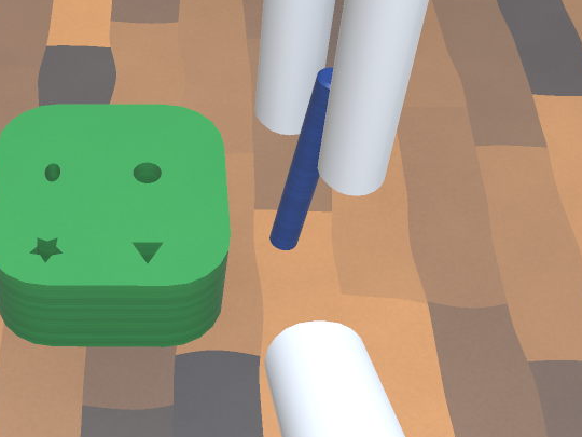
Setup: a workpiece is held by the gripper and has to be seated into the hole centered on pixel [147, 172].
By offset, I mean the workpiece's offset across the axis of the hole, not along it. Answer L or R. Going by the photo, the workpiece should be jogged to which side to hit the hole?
L

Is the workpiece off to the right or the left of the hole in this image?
The right

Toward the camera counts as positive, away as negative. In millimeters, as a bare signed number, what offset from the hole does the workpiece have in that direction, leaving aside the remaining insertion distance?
17

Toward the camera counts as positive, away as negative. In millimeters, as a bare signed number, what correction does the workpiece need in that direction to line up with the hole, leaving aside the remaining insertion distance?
-17

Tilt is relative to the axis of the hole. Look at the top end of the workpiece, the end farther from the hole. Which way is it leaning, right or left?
Right

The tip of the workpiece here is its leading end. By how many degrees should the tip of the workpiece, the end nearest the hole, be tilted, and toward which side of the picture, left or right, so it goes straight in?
4.2° to the right
